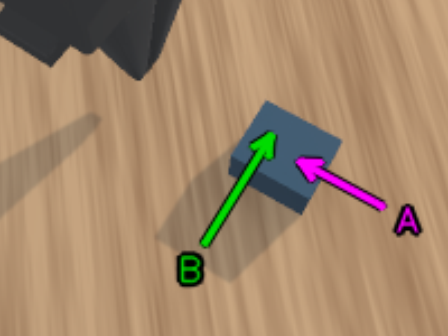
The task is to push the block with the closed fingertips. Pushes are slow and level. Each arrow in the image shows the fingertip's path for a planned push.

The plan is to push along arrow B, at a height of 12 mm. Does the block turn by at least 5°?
Yes.

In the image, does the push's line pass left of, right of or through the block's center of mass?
Left of it

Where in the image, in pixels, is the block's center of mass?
[283, 157]

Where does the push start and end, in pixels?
From [204, 243] to [270, 136]
